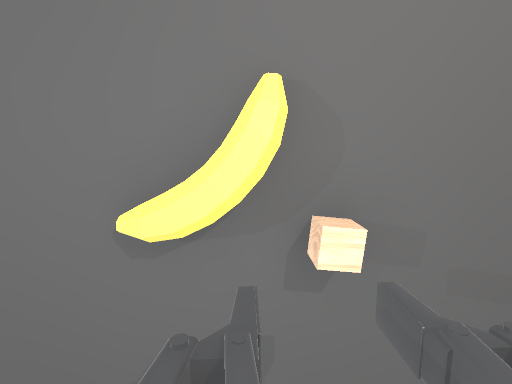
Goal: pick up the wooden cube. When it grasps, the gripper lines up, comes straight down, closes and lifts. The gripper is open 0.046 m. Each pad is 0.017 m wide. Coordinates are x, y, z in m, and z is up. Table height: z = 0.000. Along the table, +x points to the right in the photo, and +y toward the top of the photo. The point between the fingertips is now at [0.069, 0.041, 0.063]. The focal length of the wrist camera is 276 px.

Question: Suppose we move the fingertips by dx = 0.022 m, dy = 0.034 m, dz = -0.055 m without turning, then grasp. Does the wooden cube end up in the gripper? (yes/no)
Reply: no

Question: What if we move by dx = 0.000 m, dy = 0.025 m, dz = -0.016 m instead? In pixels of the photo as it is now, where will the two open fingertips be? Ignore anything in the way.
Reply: [255, 231] and [362, 229]

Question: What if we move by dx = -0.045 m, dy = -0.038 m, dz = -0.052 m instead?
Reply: [177, 319] and [256, 316]
